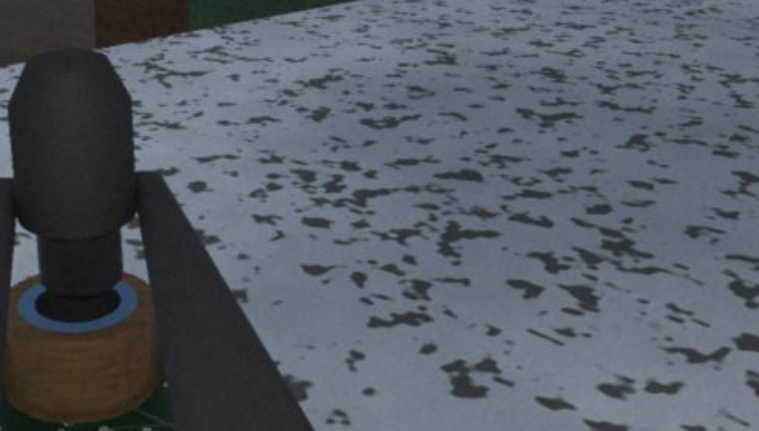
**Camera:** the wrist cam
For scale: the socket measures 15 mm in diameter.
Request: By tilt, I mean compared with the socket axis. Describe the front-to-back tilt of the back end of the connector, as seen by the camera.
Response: Leaning toward the camera

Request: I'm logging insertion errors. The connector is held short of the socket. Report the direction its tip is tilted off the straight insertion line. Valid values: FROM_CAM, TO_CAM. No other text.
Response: FROM_CAM

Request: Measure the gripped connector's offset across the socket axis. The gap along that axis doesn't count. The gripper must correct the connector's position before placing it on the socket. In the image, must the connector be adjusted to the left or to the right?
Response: To the left

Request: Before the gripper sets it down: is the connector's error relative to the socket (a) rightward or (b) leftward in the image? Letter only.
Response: a
